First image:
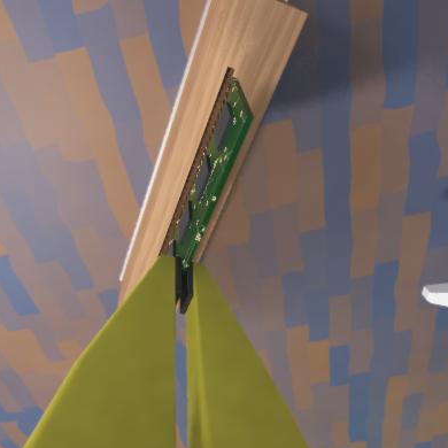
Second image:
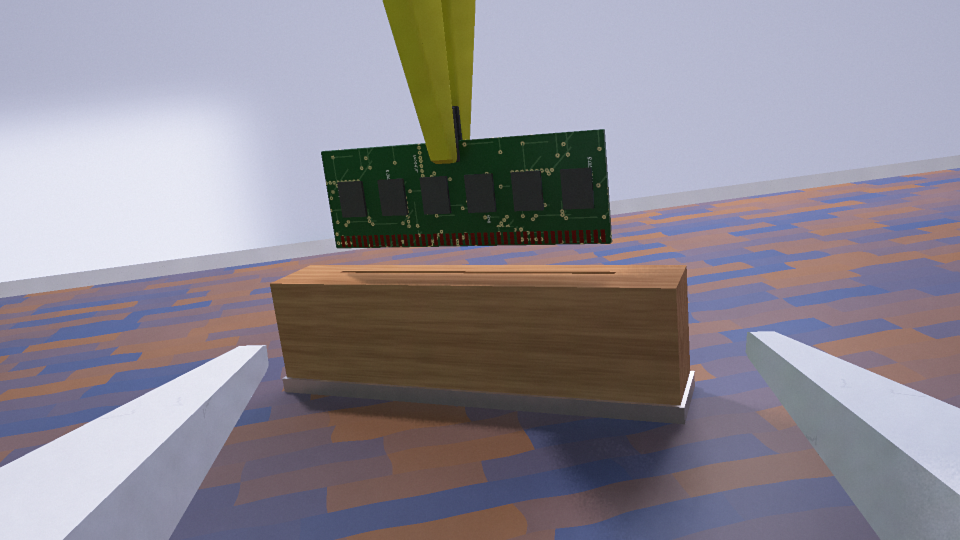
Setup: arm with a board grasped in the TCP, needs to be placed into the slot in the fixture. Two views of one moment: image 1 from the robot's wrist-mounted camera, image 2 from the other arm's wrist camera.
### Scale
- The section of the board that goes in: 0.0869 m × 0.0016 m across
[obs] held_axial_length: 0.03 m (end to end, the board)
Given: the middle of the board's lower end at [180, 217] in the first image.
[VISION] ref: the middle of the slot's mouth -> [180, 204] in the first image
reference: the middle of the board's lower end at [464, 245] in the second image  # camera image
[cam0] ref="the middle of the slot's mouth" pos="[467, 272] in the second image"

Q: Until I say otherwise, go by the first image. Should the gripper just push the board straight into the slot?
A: Yes. It's lined up and straight, so push it straight in.
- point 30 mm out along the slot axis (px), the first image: [181, 257]
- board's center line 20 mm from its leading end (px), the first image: [181, 254]
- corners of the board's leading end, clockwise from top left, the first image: [228, 84], [234, 86], [147, 310], [143, 309]
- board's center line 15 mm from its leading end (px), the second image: [458, 194]
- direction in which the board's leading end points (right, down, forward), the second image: [0.11, 0.96, 0.24]
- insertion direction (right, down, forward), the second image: [0.10, 0.96, 0.24]
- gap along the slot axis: 8.1 mm
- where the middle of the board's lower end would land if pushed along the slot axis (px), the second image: [467, 272]
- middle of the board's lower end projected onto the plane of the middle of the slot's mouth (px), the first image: [180, 205]

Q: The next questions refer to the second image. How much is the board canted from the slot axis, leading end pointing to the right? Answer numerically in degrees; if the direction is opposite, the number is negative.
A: 0

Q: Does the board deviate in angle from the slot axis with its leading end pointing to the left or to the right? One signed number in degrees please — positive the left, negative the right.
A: 0
